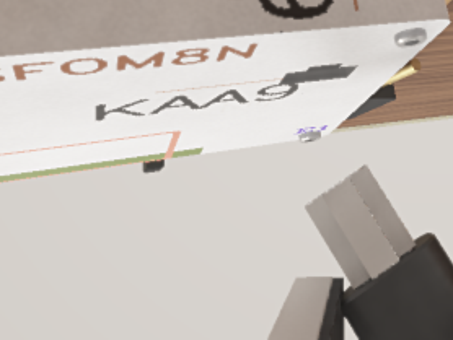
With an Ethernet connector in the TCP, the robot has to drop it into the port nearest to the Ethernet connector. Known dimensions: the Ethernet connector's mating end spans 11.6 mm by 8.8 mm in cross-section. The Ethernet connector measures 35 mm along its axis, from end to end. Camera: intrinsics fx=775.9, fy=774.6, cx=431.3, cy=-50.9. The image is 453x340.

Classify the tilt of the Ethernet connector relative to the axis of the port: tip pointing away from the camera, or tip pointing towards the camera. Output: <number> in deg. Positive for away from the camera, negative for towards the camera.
-8
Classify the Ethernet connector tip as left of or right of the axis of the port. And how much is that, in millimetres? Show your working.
Tip at (335, 184), port at (318, 75)
Gap along the axis ≈ 17.6 mm
Pushed straight in, it lands at (319, 80)
Its miss has a component of 0.4 px right
Scale that way ≈ 5.97 px/mm
Offset = 0.4 / 5.97 = 0.1 mm
Final answer: 0.1 mm right
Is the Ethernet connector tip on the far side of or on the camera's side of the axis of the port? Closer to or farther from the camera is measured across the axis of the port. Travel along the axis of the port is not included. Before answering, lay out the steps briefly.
Tip at (335, 184), port at (318, 75)
Gap along the axis ≈ 17.6 mm
Pushed straight in, it lands at (319, 80)
Its miss has a component of 5.0 px away from the camera
Scale that way ≈ 1.47 px/mm
Offset = 5.0 / 1.47 = 3.4 mm
Final answer: Far side
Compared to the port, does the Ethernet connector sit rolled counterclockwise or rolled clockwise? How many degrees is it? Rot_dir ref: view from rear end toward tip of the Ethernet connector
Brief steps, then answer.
Across its tip, its midline runs from (305, 205) to (366, 163)
Matched to the port, that would run from (306, 204) to (364, 164)
So it's rolled about 20° counterclockwise
Final answer: 20° counterclockwise
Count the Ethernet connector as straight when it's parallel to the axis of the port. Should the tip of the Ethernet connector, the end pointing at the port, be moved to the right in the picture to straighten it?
Yes
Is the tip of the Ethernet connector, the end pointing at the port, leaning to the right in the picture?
No
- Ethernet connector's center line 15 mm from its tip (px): (385, 265)
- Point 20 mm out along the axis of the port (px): (337, 197)
